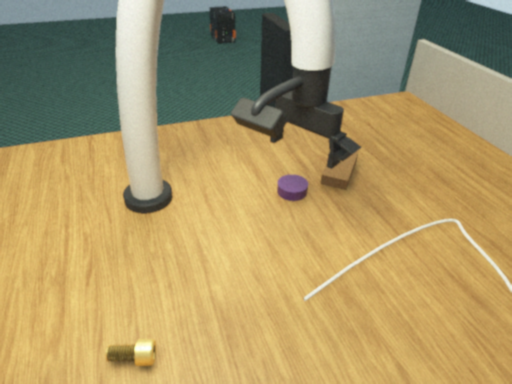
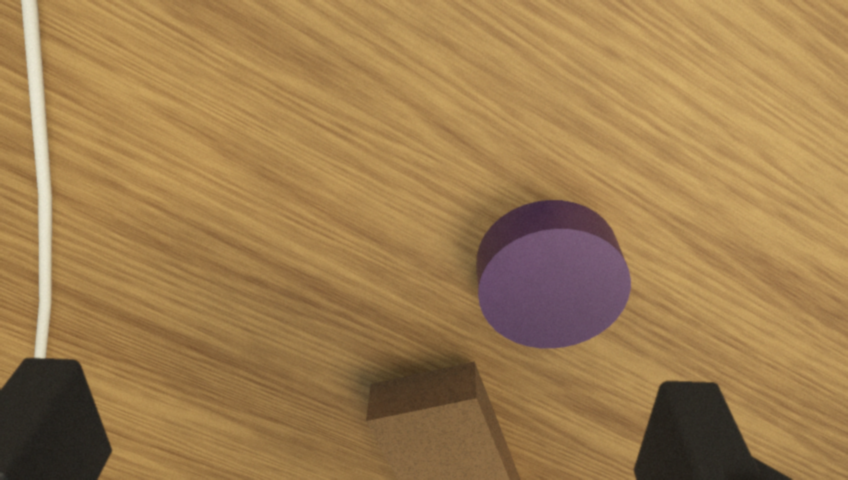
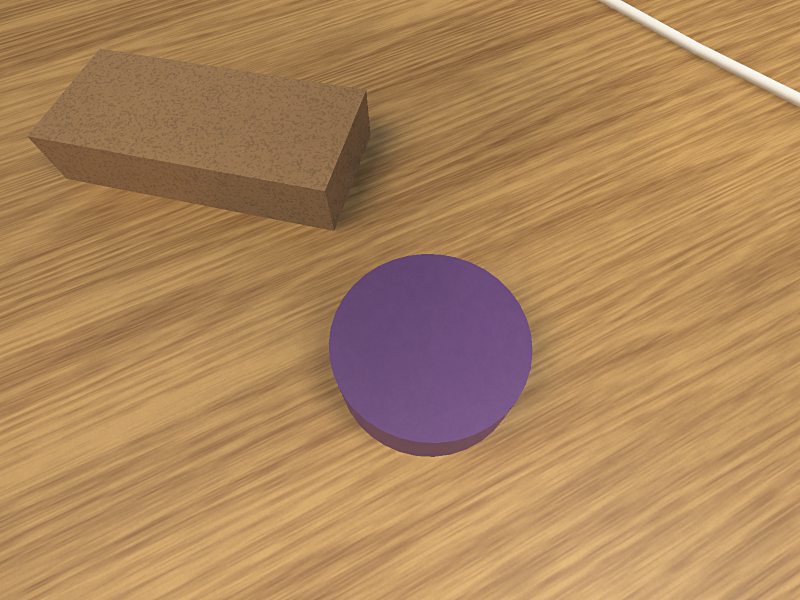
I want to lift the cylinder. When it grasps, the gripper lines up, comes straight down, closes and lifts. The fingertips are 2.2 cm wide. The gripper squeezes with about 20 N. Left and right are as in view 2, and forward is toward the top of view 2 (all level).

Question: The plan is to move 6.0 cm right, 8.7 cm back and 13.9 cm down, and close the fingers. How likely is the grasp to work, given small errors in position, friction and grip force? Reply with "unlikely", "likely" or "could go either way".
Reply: could go either way
